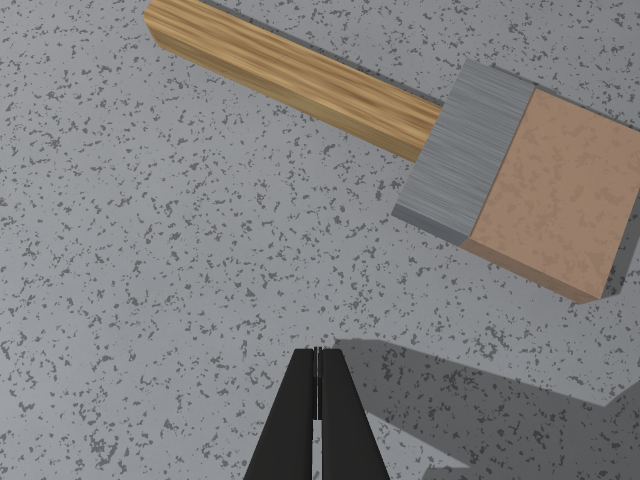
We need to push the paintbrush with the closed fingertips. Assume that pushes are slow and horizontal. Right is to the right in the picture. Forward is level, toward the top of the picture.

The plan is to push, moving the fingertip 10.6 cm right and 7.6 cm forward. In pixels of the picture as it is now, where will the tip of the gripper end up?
(620, 144)

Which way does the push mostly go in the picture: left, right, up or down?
right

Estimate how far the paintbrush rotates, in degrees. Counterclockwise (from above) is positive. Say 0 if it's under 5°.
31

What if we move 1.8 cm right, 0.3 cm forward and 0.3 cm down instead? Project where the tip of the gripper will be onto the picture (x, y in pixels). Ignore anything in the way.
(375, 358)
